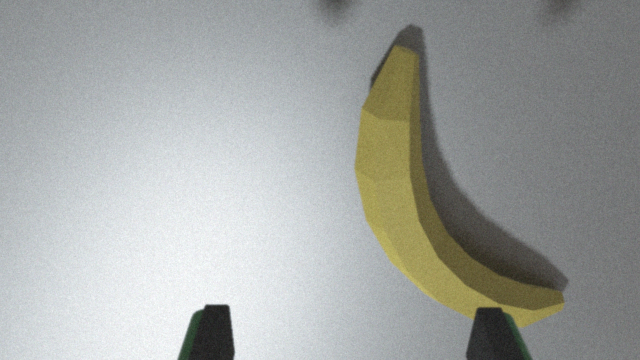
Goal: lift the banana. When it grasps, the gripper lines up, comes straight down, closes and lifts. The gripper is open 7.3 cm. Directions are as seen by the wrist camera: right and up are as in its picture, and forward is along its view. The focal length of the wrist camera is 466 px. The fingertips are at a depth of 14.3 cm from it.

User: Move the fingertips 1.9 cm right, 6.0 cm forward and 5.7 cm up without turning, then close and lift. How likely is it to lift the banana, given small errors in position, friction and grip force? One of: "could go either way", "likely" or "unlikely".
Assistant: could go either way

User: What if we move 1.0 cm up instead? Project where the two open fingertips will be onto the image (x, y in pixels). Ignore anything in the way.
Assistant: (233, 295) and (470, 298)

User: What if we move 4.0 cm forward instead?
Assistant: (252, 296) and (437, 298)

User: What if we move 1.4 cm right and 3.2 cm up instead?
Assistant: (277, 226) and (514, 229)

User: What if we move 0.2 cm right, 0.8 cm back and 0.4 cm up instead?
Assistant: (235, 325) and (487, 328)

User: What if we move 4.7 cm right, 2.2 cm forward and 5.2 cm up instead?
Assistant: (376, 163) and (583, 166)

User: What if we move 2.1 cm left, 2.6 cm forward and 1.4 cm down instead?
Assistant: (187, 344) and (387, 346)
